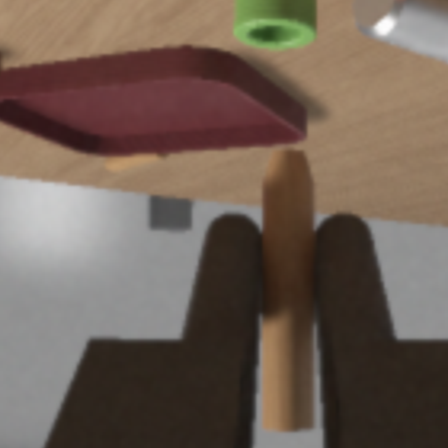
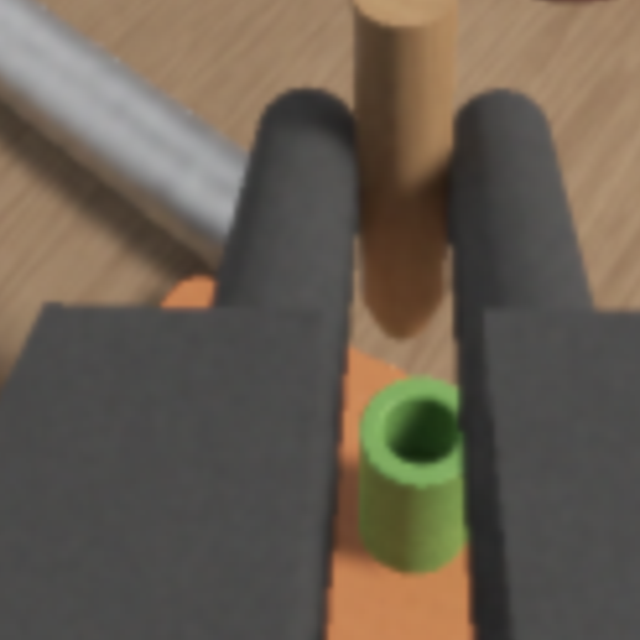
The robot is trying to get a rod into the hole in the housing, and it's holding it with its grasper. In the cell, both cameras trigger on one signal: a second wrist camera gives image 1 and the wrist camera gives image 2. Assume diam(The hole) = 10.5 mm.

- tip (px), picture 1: (288, 152)
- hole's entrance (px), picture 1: (275, 36)
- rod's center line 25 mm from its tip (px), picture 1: (288, 280)
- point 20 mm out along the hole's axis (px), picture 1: (273, 133)
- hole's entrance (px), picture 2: (420, 429)
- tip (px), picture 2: (402, 318)
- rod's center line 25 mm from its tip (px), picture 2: (403, 186)
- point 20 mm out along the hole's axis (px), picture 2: (425, 353)
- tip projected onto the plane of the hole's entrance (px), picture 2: (398, 408)
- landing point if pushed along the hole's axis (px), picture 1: (290, 41)
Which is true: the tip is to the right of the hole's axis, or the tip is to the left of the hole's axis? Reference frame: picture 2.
left
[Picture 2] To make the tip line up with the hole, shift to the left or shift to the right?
right
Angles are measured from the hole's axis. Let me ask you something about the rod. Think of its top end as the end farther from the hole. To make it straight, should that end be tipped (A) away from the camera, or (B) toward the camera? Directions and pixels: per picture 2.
B
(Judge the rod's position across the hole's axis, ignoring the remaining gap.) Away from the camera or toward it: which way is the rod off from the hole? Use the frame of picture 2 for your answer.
away
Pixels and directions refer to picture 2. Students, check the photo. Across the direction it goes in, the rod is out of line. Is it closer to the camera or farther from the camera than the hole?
Farther
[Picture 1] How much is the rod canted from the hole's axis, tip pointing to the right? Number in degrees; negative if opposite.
-1.0
